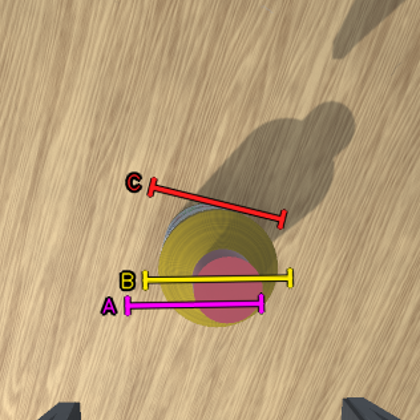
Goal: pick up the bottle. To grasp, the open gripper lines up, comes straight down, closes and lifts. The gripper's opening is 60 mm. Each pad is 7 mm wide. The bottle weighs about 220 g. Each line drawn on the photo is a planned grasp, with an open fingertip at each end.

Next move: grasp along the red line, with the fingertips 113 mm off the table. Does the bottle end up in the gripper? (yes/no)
no
